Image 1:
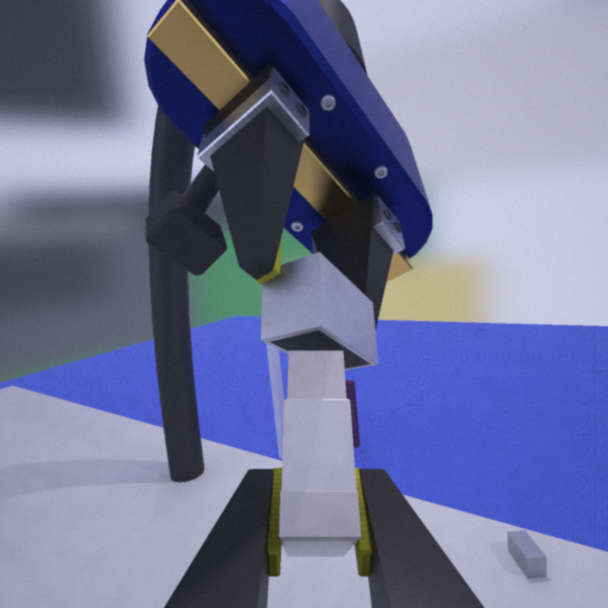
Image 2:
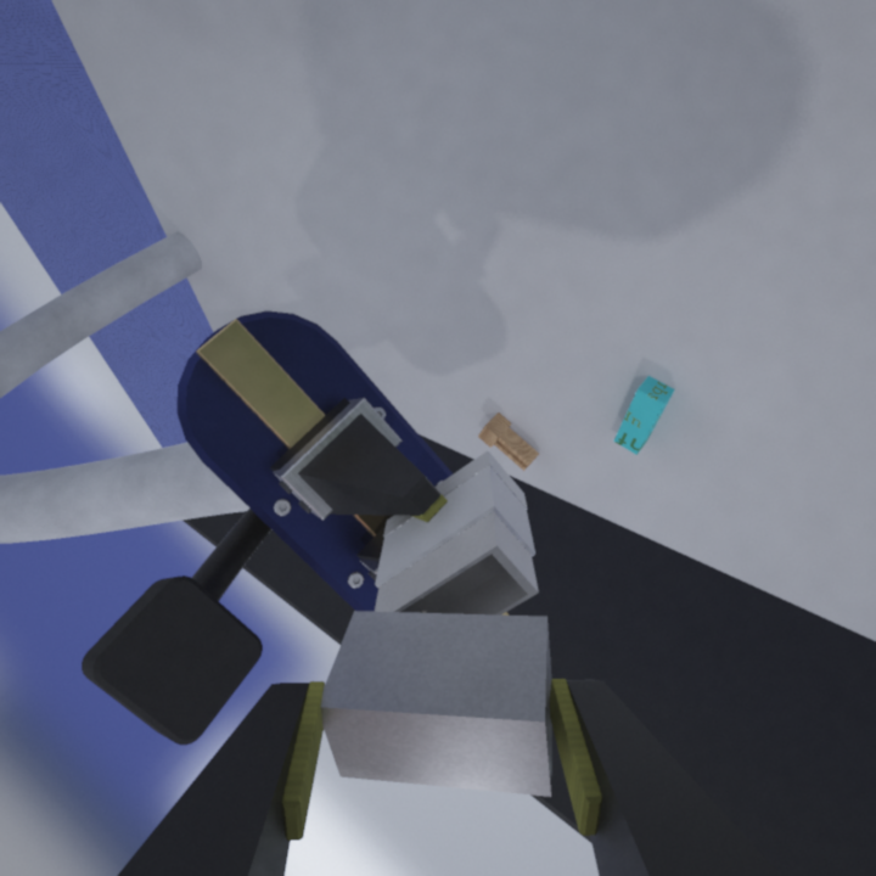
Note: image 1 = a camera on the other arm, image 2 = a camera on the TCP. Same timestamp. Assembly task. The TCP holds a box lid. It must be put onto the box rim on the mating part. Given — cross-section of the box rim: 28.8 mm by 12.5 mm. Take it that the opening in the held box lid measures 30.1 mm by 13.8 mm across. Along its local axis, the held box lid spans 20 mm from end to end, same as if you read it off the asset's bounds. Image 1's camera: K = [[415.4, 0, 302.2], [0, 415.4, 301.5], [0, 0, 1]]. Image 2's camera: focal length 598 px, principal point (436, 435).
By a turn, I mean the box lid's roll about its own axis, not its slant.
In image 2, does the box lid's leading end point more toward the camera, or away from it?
away
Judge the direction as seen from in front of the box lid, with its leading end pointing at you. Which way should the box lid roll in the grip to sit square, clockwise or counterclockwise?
counterclockwise
